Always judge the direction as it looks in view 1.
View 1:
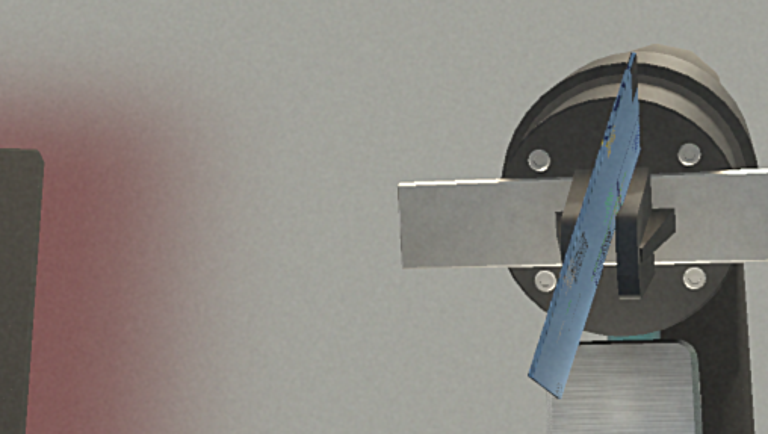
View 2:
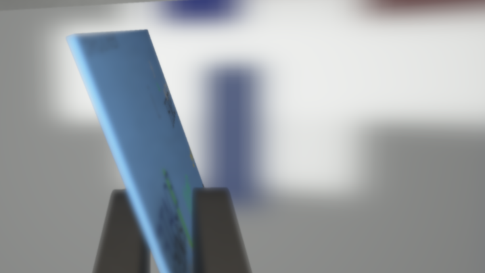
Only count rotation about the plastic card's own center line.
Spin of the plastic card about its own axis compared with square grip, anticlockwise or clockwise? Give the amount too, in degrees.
Clockwise, 19°

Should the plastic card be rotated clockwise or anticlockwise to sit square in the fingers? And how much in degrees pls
Anticlockwise, 19°
